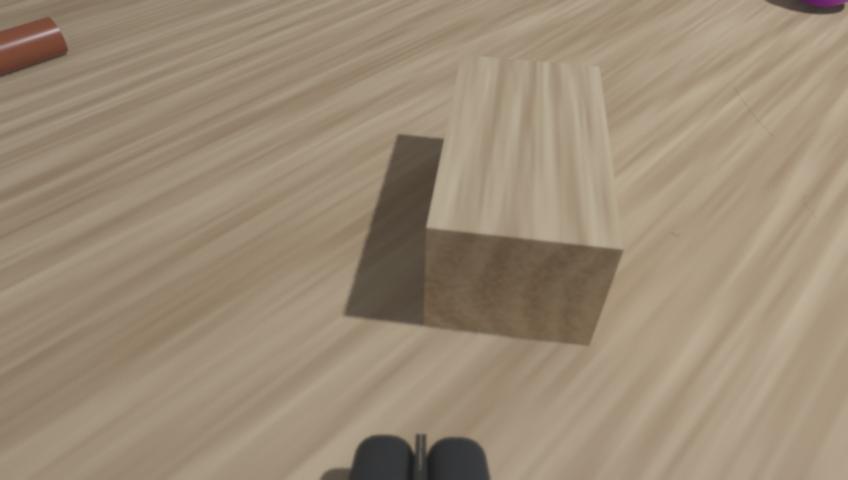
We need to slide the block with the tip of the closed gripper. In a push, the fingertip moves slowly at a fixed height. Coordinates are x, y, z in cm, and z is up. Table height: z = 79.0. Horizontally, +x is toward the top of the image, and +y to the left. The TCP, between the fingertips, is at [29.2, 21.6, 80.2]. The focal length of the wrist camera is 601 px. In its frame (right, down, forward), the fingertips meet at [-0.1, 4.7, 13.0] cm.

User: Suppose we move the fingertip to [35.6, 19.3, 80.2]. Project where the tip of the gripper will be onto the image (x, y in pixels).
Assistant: [499, 248]

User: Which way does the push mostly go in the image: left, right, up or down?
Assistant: up

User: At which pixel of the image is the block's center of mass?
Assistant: [518, 185]

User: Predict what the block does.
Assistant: It slides along with almost no turn.
